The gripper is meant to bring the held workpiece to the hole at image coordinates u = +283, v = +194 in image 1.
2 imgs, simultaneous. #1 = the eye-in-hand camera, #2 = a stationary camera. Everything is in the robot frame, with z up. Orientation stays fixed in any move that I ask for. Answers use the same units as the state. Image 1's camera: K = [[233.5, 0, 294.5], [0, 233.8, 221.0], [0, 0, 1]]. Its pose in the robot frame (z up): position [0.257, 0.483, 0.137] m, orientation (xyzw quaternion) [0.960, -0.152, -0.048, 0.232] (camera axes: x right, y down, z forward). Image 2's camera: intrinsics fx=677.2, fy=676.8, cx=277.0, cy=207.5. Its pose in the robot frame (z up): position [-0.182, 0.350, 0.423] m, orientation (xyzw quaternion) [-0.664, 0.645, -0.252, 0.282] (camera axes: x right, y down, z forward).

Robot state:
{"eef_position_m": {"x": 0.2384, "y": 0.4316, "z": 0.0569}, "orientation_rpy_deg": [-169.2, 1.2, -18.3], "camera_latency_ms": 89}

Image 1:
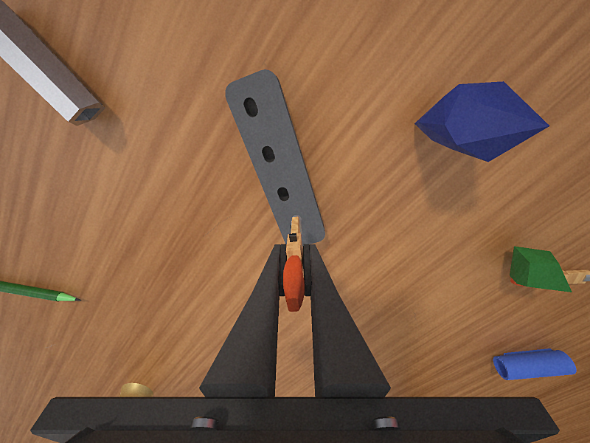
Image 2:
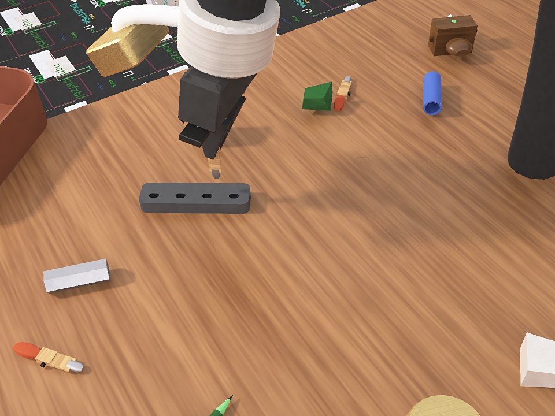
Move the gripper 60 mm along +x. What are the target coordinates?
{"x": 0.2984, "y": 0.4316, "z": 0.0569}
